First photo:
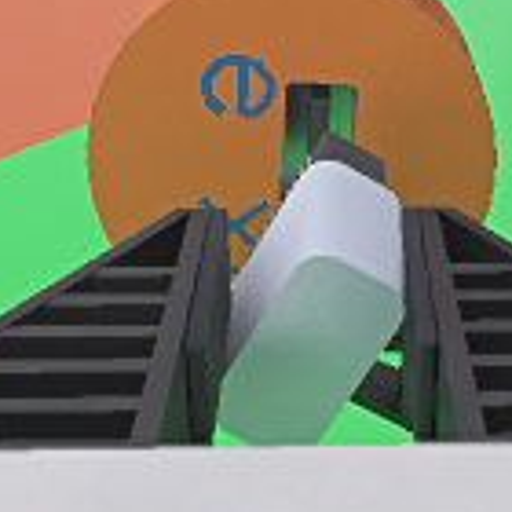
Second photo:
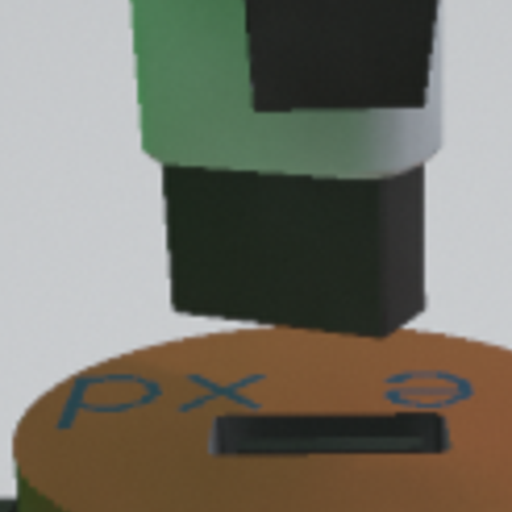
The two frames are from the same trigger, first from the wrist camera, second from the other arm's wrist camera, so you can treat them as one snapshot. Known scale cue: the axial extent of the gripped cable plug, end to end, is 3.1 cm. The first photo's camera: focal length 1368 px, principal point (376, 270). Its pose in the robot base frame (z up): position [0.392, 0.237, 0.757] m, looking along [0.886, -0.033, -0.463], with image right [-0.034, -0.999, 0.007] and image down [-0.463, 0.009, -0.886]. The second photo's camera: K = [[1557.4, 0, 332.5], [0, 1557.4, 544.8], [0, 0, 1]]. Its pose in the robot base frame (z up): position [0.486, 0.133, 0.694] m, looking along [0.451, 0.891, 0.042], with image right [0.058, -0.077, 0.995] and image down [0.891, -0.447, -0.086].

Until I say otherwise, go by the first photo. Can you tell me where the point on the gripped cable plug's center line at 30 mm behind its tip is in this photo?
(305, 354)
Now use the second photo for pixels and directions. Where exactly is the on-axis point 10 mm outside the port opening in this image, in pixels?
(327, 301)
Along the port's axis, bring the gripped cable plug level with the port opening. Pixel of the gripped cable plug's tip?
(300, 433)
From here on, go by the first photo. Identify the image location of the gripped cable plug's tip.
(315, 211)
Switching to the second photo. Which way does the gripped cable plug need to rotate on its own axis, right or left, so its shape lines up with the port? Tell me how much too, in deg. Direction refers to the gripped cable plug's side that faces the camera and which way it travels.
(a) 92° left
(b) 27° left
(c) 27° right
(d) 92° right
c
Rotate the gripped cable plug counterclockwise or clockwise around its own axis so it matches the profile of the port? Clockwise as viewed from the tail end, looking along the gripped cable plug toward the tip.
Counterclockwise
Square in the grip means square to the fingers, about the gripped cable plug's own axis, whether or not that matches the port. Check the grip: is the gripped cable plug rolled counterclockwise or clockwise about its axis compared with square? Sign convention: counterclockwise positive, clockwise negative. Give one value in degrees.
-31
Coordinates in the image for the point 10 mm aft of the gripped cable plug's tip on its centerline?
(292, 169)
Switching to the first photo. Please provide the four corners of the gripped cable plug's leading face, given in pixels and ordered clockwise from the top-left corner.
(327, 127), (388, 162), (304, 290), (245, 258)
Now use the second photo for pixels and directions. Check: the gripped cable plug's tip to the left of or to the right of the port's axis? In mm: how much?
Left, 2 mm
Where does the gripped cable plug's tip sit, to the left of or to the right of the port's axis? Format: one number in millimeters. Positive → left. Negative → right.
2
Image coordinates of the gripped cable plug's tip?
(297, 312)
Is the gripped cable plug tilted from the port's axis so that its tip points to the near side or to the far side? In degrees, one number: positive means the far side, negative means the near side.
-1
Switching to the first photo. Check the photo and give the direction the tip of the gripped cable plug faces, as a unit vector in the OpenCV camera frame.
[-0.01, -0.44, 0.90]
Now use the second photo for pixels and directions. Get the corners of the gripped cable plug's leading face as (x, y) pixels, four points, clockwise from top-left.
(168, 313), (219, 287), (429, 311), (385, 341)
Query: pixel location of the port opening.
(329, 433)
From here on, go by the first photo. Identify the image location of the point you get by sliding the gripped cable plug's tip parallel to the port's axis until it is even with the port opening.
(316, 178)
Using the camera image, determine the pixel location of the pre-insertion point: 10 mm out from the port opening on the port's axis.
(316, 195)
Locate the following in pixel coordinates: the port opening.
(317, 160)
